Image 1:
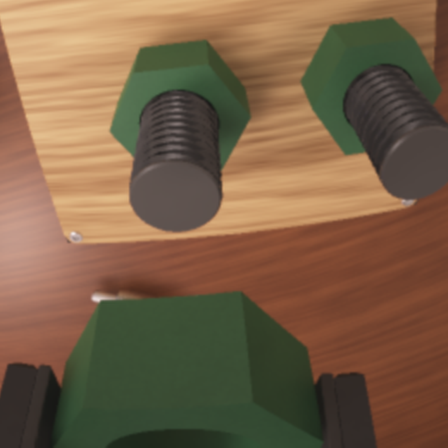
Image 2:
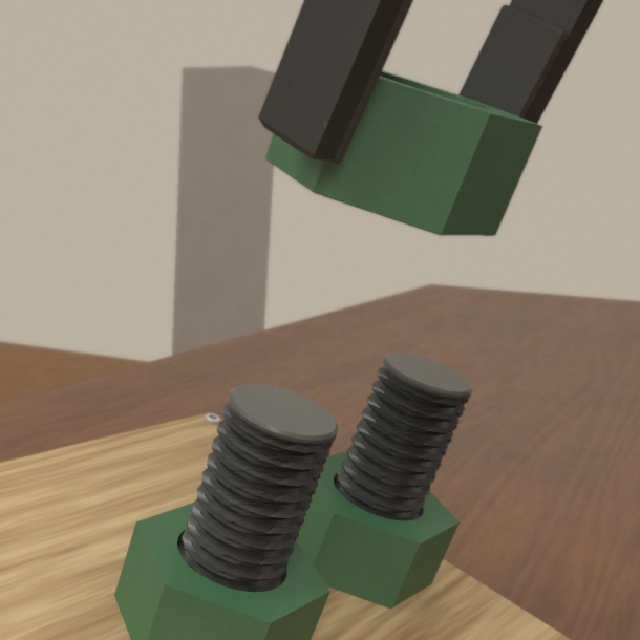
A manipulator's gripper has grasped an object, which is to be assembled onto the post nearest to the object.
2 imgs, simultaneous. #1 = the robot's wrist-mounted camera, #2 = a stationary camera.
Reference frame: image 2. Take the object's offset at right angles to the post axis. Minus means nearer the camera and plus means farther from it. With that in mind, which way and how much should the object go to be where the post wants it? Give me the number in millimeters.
-1 mm
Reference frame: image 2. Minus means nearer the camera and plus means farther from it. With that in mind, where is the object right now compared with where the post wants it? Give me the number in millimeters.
+1 mm
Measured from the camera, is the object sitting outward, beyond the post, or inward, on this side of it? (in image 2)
Outward
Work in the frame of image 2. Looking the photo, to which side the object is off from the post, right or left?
Right
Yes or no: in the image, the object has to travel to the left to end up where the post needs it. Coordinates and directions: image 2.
Yes
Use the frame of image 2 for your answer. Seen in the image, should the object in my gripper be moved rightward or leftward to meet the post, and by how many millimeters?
Leftward, 4 mm
